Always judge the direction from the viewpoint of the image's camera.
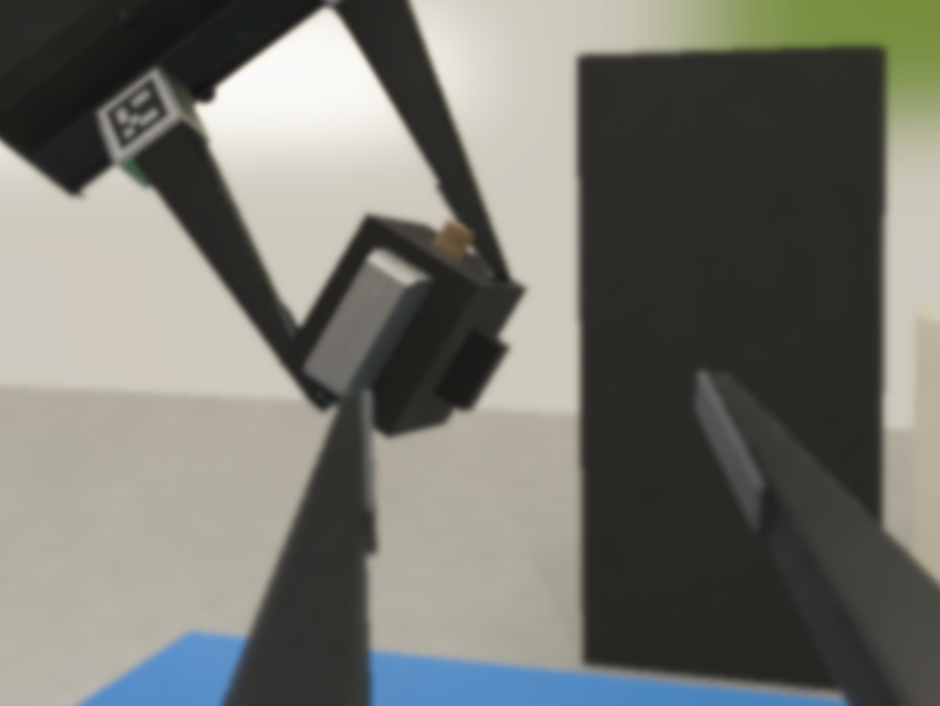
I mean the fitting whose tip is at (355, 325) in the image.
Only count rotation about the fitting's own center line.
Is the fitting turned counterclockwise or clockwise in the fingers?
Counterclockwise
